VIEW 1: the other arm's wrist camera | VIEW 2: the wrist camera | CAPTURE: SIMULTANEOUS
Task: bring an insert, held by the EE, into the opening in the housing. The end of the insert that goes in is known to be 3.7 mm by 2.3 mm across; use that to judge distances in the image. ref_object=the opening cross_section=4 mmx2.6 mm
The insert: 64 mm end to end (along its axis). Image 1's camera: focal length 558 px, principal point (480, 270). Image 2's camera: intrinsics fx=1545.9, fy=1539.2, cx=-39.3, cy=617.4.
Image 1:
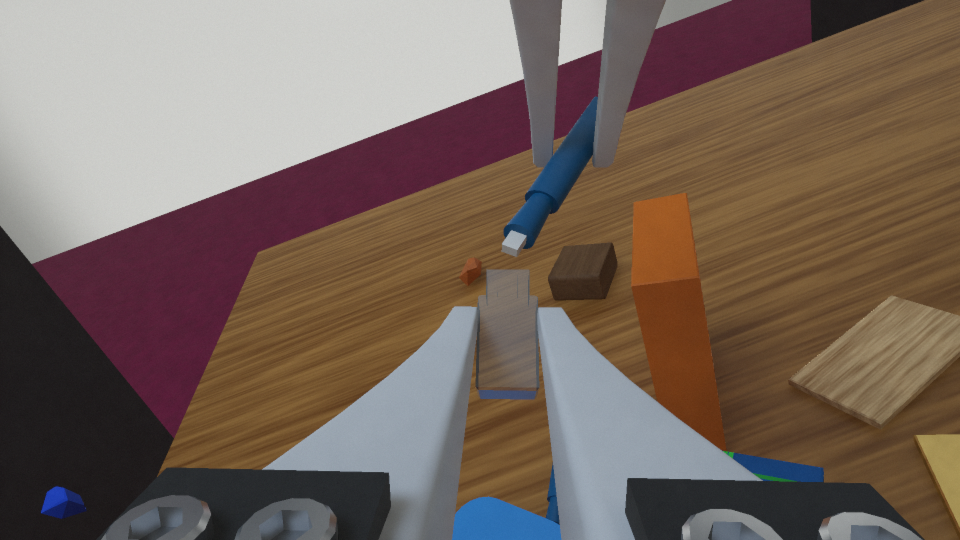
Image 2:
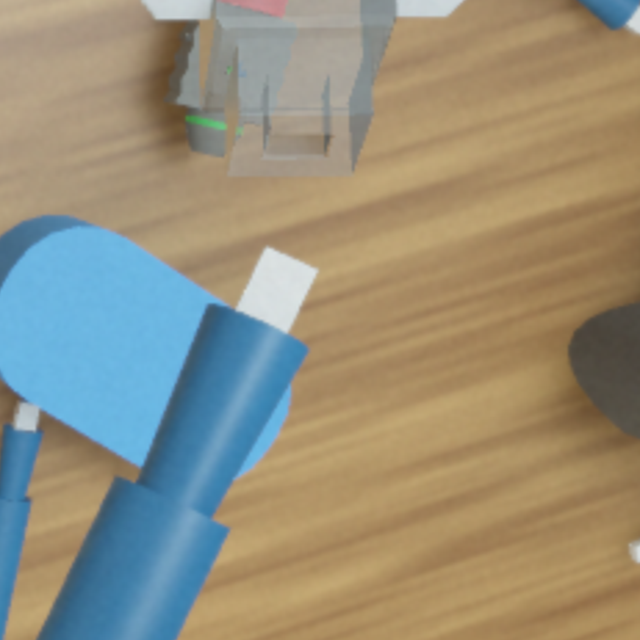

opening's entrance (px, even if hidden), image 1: (507, 276)
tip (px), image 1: (509, 250)
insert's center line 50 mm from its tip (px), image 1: (588, 131)
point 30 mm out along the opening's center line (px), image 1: (508, 152)
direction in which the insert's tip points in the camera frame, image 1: [-0.46, 0.66, -0.60]
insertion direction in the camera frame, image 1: [-0.02, 0.92, -0.39]
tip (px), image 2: (290, 261)
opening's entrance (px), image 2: (297, 146)
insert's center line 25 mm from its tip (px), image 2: (125, 599)
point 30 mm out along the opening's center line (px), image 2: (315, 580)
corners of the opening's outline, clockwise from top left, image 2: (269, 135), (331, 135), (324, 157), (264, 158)
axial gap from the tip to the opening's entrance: 6.9 mm
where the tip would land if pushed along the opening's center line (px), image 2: (286, 169)
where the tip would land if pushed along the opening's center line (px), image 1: (509, 281)
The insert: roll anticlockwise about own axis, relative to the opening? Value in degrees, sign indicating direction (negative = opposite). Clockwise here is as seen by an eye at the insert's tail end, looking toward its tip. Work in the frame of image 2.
-2
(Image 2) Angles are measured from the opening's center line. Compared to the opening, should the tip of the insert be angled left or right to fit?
Left.
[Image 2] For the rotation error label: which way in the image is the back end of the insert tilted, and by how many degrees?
Left, 28°
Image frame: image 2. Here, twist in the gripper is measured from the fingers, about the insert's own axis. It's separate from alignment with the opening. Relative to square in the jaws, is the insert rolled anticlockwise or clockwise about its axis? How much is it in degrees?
anticlockwise, 3 degrees
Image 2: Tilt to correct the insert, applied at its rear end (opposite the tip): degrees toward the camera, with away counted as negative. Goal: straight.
16°
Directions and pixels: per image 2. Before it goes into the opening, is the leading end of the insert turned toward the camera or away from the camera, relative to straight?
toward
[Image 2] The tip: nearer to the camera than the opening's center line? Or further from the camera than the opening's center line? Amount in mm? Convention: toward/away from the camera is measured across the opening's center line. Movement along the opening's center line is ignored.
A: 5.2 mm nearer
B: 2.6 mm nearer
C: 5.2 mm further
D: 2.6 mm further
D
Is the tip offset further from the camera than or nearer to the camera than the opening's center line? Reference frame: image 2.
further
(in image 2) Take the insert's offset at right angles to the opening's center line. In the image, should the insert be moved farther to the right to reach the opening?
Yes
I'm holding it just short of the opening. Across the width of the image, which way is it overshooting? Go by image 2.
To the left.
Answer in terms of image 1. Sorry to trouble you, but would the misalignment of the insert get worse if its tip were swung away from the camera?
No
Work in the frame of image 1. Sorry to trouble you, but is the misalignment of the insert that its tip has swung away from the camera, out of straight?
No
